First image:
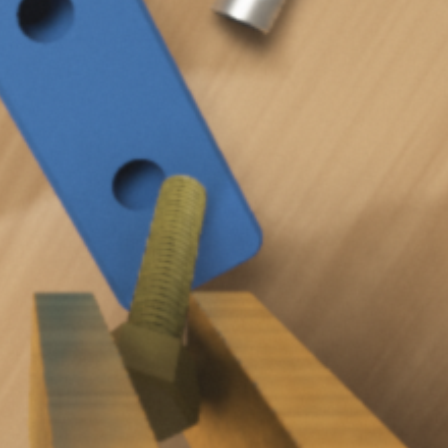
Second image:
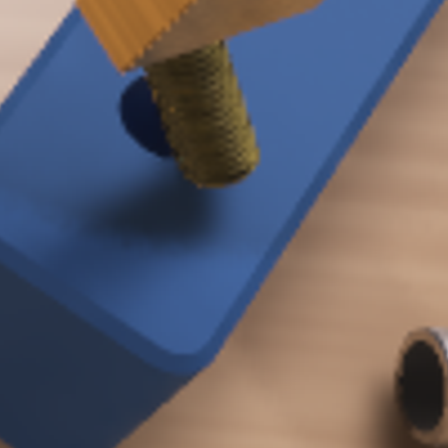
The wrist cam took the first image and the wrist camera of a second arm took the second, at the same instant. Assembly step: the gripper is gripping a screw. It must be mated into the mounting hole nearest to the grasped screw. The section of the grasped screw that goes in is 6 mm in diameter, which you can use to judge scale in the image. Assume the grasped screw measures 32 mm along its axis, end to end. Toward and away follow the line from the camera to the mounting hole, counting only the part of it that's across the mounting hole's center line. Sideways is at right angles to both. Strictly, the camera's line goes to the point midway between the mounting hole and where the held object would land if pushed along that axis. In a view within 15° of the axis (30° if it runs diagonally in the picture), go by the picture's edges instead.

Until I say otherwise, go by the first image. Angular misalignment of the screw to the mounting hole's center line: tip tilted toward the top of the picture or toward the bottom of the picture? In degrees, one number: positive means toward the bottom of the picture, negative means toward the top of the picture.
-19
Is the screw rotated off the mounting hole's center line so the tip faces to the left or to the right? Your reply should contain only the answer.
right
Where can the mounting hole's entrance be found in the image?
[139, 184]
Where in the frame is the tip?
[183, 191]
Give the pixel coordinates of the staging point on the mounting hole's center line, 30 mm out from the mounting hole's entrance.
[237, 308]
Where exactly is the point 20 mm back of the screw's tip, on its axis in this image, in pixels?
[159, 308]
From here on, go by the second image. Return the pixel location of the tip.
[218, 159]
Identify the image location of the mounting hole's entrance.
[168, 116]
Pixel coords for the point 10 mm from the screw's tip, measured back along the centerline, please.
[191, 76]
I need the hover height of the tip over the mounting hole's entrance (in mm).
2.6
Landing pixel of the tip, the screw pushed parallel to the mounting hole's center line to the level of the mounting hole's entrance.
[205, 173]
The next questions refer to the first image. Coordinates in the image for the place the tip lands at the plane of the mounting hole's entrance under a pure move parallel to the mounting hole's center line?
[176, 184]
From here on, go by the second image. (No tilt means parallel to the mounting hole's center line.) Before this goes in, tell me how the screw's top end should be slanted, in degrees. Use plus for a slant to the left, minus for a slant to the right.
-32°
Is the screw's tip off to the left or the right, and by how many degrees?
The right, 32°
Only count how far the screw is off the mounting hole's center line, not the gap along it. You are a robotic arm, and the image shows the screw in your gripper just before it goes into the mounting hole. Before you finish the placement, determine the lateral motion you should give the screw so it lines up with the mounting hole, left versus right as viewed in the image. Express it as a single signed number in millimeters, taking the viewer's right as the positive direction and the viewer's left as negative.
-4.7 mm
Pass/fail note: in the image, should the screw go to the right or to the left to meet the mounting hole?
To the left
